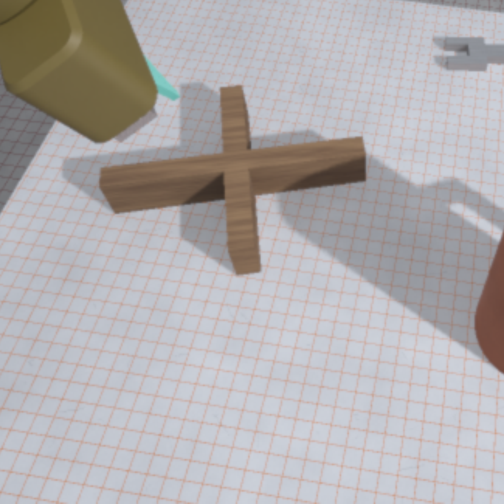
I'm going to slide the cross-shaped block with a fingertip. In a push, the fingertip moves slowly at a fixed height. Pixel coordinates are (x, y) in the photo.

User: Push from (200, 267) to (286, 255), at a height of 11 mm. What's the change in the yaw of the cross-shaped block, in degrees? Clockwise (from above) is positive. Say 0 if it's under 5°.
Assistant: -21
